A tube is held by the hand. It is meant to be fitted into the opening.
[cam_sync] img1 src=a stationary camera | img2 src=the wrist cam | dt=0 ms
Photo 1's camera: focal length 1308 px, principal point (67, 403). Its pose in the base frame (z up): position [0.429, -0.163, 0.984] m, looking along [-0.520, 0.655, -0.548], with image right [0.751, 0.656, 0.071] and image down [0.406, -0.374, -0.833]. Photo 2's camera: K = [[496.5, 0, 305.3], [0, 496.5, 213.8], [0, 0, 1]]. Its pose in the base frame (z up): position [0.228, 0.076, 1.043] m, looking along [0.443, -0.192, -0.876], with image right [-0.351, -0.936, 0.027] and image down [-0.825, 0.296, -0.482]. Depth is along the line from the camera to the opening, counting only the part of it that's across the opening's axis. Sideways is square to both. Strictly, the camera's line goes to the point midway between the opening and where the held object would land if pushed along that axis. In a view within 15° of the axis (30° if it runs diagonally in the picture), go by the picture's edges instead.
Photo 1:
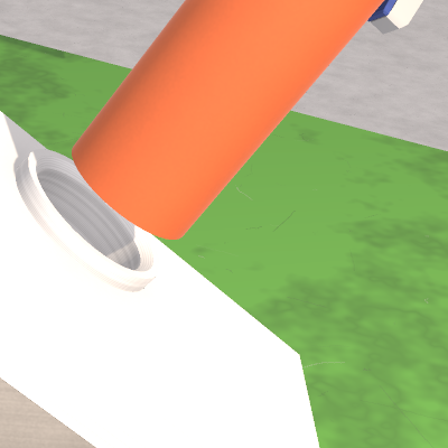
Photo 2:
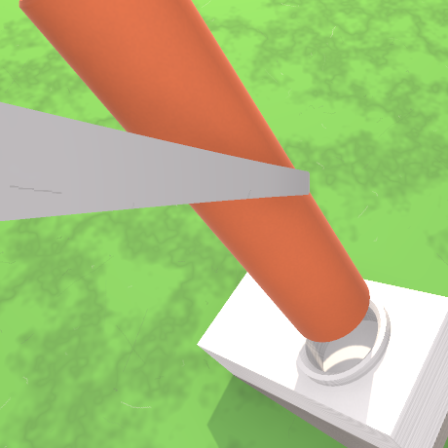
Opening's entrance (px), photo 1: (95, 212)
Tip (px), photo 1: (129, 190)
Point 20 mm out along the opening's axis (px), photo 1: (158, 147)
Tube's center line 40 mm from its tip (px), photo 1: (251, 38)
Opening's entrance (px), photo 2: (338, 331)
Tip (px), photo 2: (330, 304)
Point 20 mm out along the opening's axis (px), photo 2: (311, 301)
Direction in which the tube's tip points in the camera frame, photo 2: [0.42, 0.65, 0.63]
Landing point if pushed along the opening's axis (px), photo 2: (343, 320)
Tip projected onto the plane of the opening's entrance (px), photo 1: (96, 223)

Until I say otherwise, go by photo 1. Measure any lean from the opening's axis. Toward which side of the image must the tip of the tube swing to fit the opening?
Left

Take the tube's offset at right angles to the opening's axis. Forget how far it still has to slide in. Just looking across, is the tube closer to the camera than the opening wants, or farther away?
closer

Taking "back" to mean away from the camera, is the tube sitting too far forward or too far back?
too far forward

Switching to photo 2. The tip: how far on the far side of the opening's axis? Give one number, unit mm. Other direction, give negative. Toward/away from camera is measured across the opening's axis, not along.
2.5
